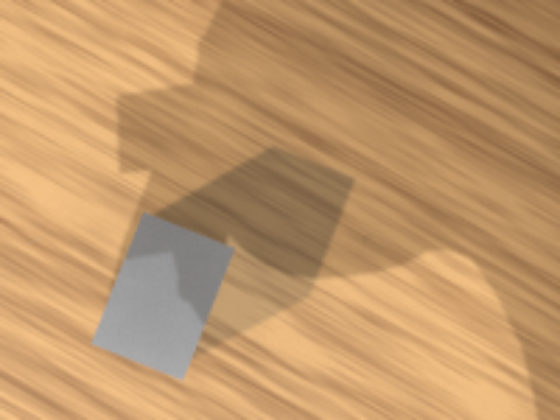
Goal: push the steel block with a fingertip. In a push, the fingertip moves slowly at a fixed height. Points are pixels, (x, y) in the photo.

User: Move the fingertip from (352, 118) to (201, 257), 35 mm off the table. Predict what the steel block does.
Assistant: It slides along with almost no turn.
